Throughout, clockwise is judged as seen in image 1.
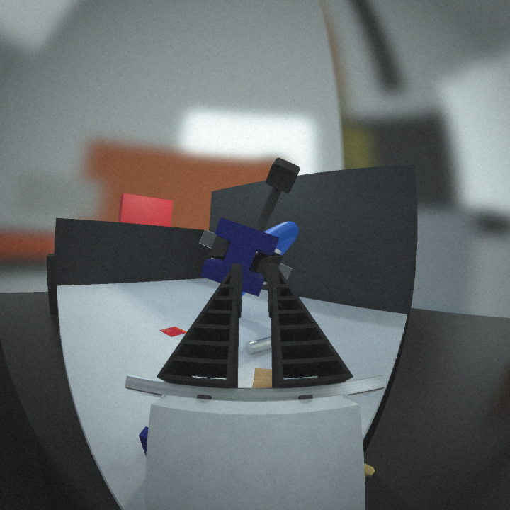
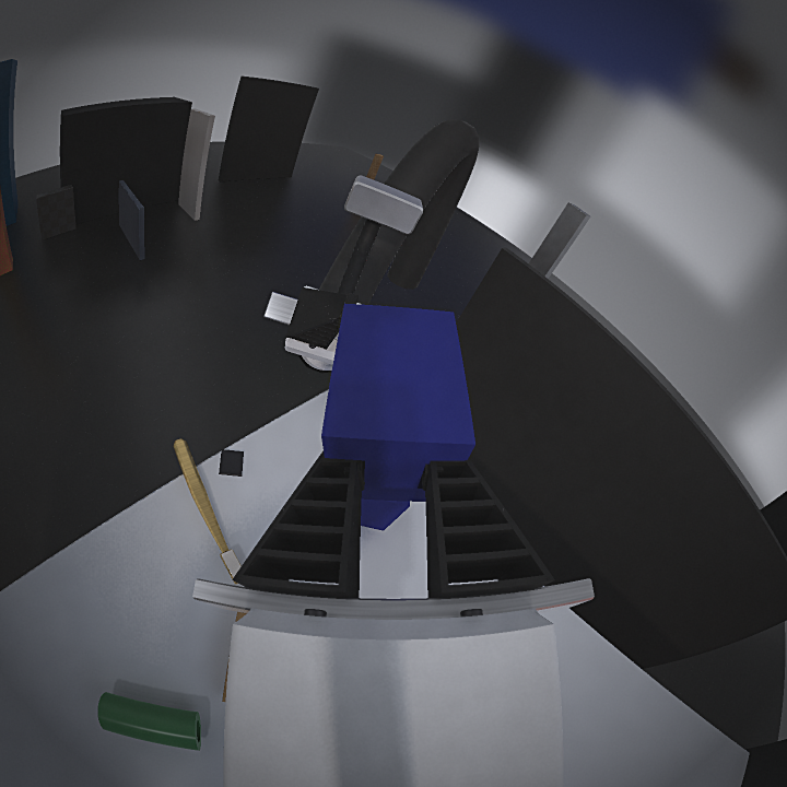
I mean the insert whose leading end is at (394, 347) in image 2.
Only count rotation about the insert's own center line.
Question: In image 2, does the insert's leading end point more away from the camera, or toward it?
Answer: Away
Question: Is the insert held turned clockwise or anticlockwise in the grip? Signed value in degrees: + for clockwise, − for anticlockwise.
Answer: -5.0
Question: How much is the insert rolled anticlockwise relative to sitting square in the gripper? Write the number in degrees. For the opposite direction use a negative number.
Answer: 5.0
